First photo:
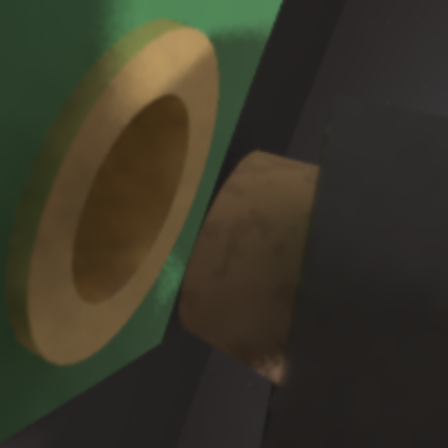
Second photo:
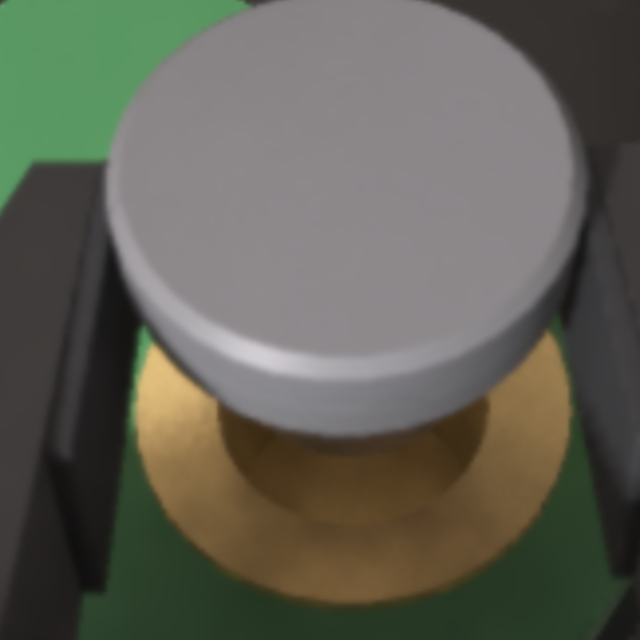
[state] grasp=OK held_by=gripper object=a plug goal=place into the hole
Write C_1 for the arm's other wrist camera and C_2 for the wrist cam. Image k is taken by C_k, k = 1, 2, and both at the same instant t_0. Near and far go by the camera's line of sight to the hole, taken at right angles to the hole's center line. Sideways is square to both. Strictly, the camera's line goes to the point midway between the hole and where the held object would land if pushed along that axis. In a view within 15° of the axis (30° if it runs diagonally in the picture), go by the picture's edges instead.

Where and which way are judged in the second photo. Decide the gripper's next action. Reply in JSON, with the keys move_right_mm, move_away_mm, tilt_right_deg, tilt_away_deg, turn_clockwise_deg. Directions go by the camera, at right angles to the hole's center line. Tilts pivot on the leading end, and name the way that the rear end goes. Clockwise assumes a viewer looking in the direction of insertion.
{"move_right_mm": 0.0, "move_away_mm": 0.0, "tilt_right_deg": 0, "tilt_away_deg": 0, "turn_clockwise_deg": 0}
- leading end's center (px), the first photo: [224, 241]
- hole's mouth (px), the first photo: [135, 201]
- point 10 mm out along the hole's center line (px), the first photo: [224, 240]
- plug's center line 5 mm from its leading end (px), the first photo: [271, 261]
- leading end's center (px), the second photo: [351, 349]
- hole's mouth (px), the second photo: [352, 402]
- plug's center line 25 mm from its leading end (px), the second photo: [346, 176]
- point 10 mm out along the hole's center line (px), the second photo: [351, 350]
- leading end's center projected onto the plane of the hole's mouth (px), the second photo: [352, 402]
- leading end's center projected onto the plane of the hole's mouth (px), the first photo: [135, 200]
